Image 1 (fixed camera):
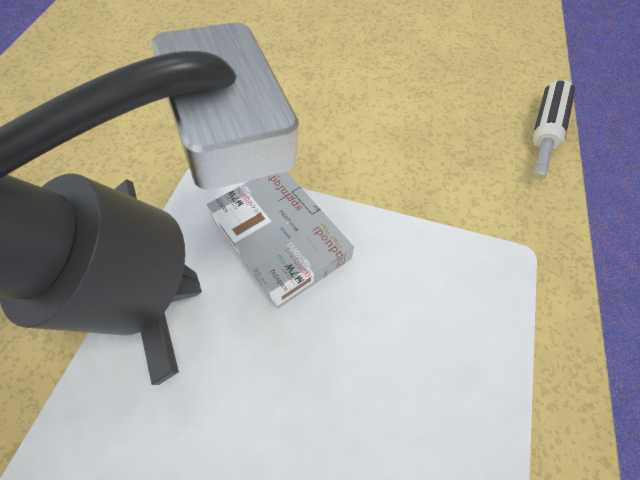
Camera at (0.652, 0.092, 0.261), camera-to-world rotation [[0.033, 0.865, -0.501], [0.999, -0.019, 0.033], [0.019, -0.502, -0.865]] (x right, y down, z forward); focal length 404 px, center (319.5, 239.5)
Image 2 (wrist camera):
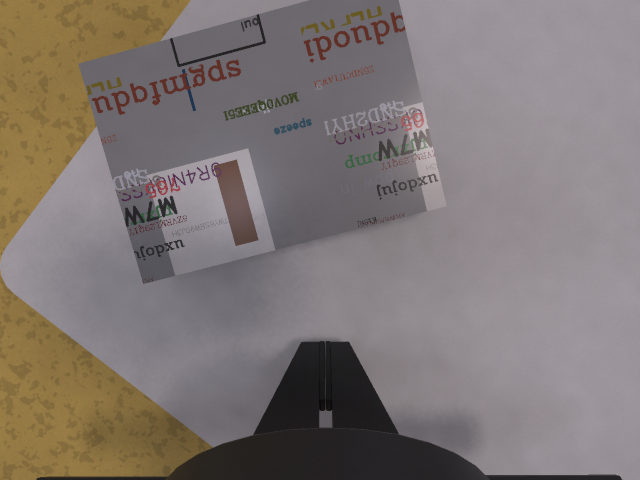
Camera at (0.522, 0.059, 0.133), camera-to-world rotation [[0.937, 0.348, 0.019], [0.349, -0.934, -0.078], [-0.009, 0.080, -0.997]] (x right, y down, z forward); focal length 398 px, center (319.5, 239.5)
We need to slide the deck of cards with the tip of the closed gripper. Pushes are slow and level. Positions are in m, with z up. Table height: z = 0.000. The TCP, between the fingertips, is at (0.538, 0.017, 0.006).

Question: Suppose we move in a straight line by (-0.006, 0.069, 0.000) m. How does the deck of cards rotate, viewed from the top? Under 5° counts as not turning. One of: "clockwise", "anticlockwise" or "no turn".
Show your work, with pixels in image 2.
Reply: The push goes from (325, 345) to (384, 138).
In image 2, it goes mostly up.
The center of mass is at (268, 141).
The push's line passes right of the center of mass.
Pushing up, right of the center of mass, turns it counterclockwise.
Answer: anticlockwise
